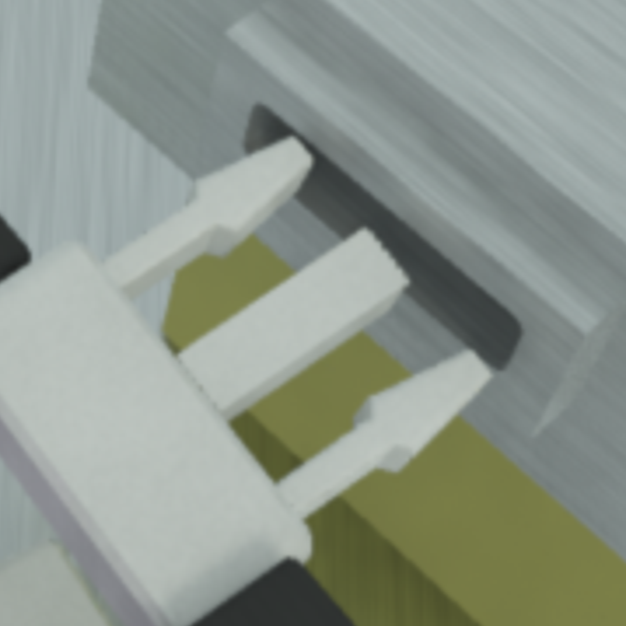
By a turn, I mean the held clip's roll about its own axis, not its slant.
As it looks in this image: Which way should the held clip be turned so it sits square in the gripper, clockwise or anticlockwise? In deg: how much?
anticlockwise, 10°
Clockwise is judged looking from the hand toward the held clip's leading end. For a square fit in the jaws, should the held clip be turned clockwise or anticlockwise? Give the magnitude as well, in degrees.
anticlockwise, 10°
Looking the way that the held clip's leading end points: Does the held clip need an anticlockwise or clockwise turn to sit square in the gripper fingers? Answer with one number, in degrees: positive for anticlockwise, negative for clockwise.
10
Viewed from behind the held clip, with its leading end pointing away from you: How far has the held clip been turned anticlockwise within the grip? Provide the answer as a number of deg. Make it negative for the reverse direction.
-10
